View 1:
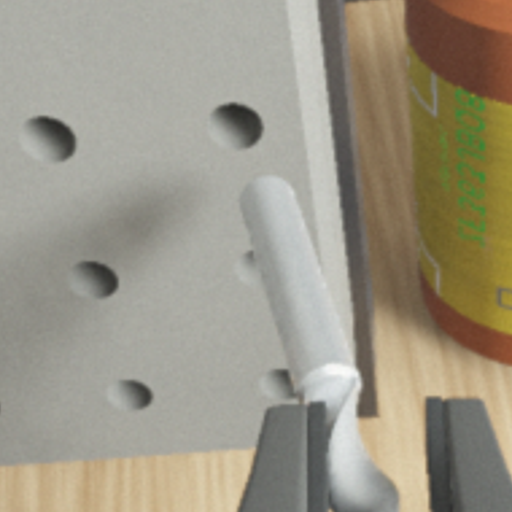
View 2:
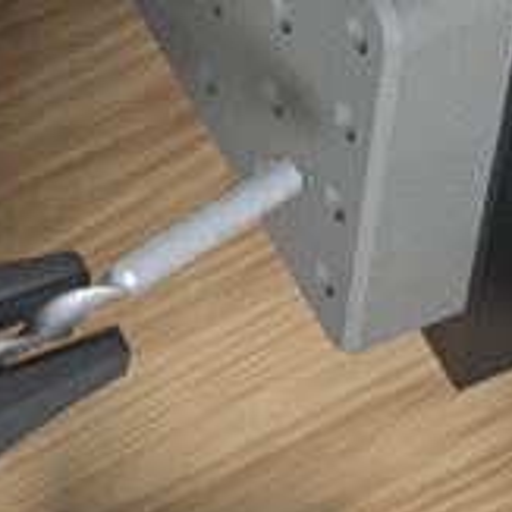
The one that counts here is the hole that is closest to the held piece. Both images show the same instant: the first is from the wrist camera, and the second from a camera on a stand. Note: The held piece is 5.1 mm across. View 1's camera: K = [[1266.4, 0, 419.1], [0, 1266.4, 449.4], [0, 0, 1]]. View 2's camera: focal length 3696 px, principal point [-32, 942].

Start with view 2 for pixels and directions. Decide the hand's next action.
Swing the held piece's back end 9° up in the image and 9° farther from the camera, pivoting on its leading end. Move the held piece 3 mm up in the image. Then slide it straight in.
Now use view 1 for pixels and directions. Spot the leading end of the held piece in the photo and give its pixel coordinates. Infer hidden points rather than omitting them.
[265, 197]
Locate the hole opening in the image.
[235, 127]
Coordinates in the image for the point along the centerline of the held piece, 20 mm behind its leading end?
[311, 335]
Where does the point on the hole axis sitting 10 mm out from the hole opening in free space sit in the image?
[230, 193]
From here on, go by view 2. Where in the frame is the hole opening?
[345, 120]
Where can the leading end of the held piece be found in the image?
[292, 171]
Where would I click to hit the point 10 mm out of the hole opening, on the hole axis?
[273, 150]
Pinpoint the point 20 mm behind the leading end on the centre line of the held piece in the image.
[165, 251]
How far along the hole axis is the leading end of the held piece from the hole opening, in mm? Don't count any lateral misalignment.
9 mm
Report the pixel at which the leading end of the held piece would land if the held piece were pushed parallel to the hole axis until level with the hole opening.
[354, 146]
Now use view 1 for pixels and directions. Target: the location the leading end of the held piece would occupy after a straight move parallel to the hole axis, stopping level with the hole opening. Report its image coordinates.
[267, 140]
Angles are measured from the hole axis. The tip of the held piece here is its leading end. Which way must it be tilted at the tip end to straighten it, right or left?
right
